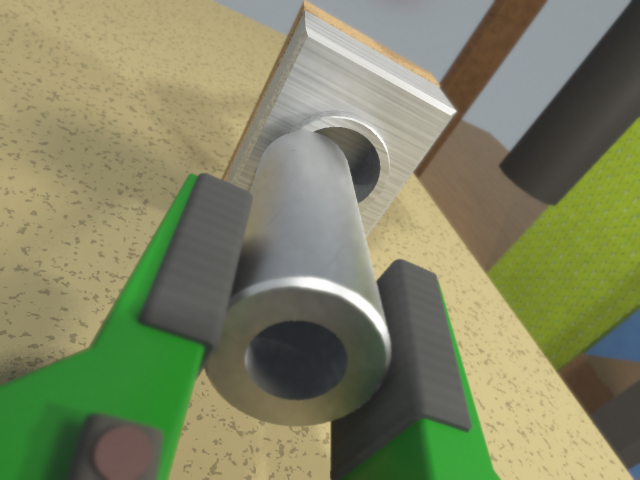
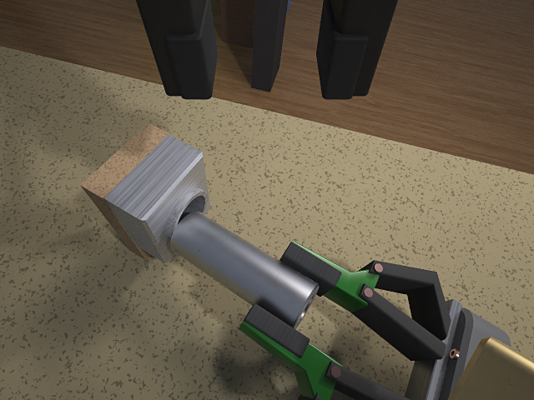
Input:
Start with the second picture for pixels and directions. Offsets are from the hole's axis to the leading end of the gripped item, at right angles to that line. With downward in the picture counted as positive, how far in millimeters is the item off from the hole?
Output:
+8.8 mm
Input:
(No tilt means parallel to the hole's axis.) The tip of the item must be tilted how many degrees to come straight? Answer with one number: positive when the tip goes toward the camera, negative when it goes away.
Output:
+9°
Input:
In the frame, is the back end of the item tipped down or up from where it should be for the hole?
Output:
down
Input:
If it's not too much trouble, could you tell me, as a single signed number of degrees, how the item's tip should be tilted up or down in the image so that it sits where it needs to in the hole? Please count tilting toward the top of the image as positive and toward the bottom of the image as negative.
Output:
-2°
